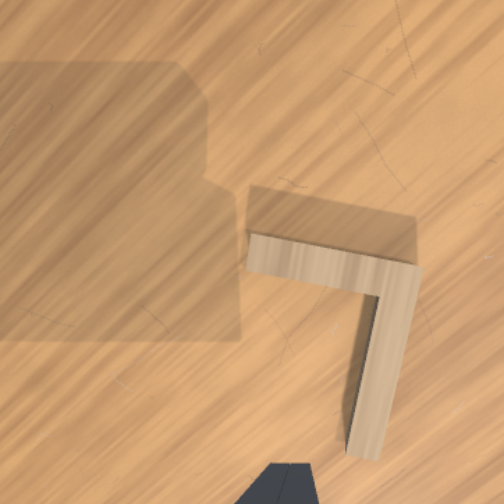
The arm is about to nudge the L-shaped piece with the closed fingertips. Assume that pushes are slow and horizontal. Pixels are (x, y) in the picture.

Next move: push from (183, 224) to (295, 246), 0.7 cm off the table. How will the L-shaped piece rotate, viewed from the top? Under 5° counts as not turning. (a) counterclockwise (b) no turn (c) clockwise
c
